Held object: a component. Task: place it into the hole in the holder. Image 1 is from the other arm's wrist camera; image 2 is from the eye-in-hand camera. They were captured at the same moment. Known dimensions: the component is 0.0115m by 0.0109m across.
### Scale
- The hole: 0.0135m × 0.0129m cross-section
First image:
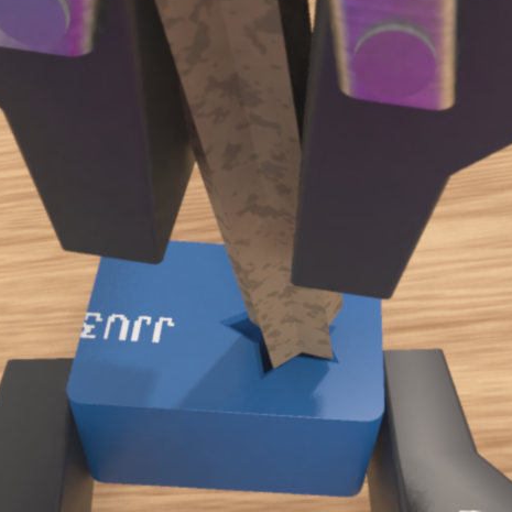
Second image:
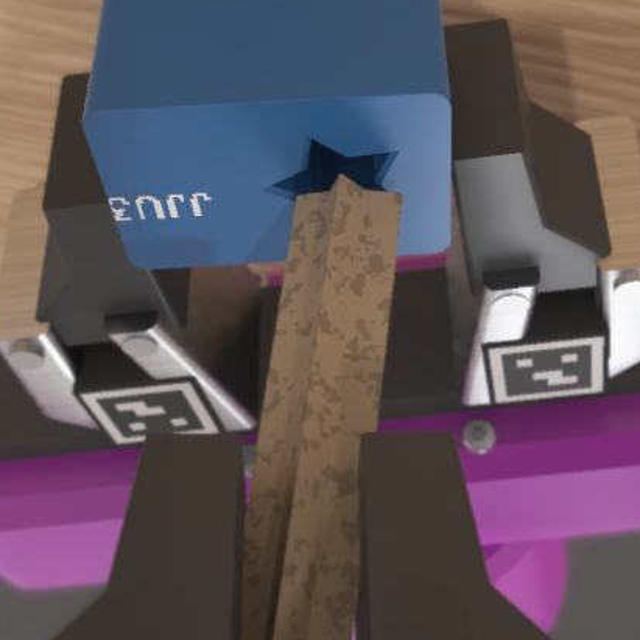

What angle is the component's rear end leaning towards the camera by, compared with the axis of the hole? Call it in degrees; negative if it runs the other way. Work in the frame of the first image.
11

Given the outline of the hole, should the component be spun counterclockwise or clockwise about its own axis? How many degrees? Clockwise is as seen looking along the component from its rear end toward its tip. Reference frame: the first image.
counterclockwise, 9°

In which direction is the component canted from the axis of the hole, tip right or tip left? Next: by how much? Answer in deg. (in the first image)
right, 8°

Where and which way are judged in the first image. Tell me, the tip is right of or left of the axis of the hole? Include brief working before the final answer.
Tip at [298, 327], hole at [285, 326]
Gap along the axis ≈ 1.5 mm
Pushed straight in, it lands at [298, 334]
Its miss has a component of 13.3 px right
Scale that way ≈ 8.12 px/mm
Offset = 13.3 / 8.12 = 1.6 mm
Answer: right

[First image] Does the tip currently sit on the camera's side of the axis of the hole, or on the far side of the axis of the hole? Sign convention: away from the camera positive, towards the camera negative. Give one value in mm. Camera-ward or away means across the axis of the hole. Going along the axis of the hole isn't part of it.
-1.0

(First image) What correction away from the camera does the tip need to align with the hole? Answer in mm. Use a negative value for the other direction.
1.0
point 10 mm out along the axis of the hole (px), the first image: [289, 275]
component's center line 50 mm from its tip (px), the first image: [229, 23]
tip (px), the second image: [354, 202]
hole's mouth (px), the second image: [338, 186]
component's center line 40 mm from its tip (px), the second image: [303, 579]
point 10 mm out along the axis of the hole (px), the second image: [339, 259]
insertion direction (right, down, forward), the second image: [-0.06, -0.79, 0.61]
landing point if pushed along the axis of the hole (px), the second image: [353, 192]

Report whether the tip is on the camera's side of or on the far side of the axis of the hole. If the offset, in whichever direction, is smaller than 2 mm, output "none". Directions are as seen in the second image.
none
